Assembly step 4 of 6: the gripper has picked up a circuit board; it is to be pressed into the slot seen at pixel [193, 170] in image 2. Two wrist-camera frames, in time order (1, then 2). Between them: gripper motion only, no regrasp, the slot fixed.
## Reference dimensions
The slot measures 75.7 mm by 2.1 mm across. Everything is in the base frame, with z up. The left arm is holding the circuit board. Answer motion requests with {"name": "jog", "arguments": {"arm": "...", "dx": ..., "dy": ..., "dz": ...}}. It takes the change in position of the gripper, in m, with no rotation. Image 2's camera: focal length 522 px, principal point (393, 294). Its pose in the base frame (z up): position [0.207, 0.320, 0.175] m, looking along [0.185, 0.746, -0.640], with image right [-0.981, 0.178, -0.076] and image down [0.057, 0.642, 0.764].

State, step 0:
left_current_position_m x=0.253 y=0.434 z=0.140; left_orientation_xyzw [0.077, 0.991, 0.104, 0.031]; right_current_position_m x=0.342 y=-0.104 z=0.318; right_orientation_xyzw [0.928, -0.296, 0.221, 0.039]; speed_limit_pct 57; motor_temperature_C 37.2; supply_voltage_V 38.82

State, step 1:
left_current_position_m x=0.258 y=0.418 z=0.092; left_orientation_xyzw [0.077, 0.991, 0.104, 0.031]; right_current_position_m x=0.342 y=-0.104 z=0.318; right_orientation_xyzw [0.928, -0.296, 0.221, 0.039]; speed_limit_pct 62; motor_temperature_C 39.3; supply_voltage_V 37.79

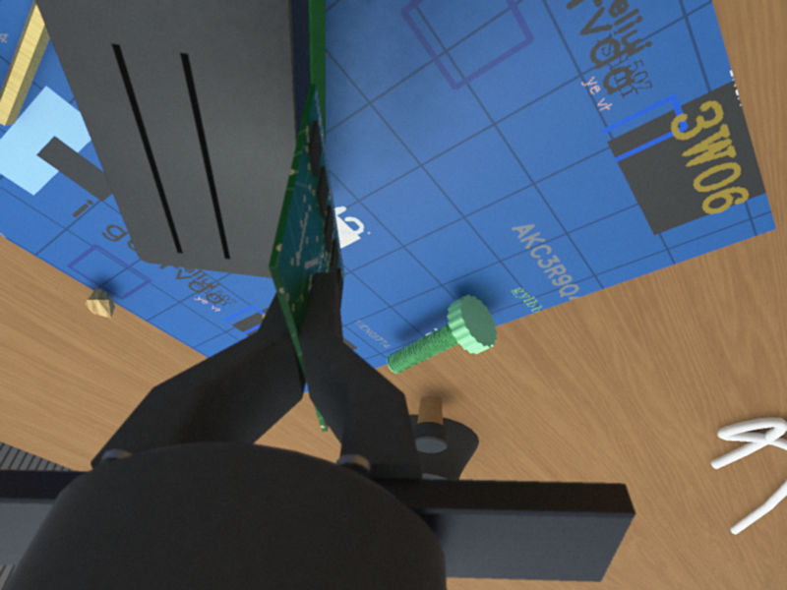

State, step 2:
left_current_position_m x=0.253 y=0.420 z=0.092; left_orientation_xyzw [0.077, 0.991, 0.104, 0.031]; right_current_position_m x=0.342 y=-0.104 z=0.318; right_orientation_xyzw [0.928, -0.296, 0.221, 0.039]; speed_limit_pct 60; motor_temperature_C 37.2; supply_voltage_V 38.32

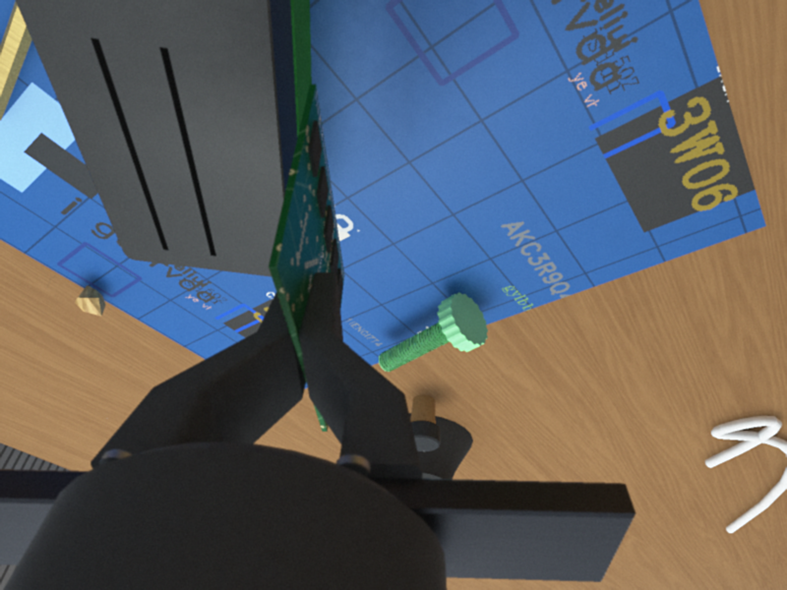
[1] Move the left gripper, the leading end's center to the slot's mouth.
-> {"name": "jog", "arguments": {"arm": "left", "dx": 0.041, "dy": -0.013, "dz": -0.002}}
